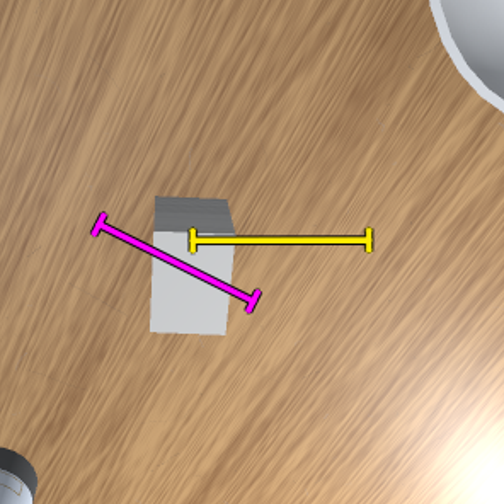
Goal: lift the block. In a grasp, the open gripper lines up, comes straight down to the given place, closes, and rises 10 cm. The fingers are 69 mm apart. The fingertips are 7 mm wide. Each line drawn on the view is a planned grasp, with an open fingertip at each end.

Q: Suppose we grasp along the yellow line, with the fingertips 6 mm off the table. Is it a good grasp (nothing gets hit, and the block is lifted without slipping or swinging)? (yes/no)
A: no
